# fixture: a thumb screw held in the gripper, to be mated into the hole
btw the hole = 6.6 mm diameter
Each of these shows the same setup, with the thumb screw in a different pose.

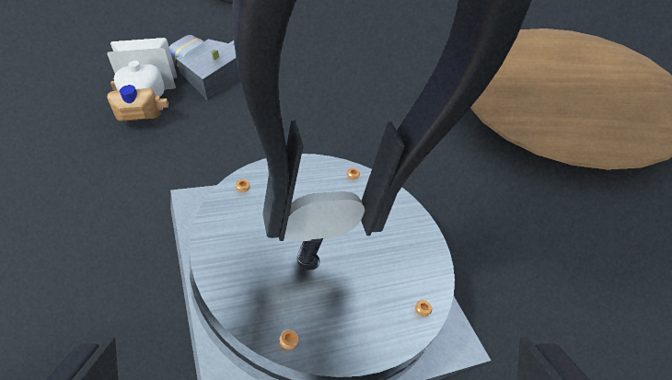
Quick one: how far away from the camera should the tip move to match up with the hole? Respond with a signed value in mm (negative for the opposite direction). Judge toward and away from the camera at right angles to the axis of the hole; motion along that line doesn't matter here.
-0.1
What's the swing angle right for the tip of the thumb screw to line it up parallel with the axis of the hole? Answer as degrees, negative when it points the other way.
+4

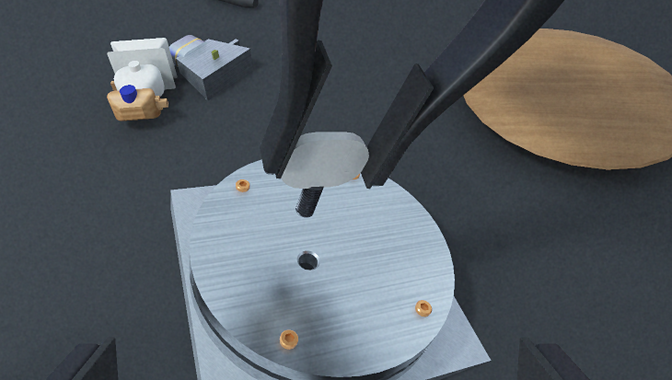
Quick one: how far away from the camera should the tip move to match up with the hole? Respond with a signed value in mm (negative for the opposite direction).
-2.1
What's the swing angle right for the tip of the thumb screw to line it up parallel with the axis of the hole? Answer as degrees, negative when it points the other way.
+4
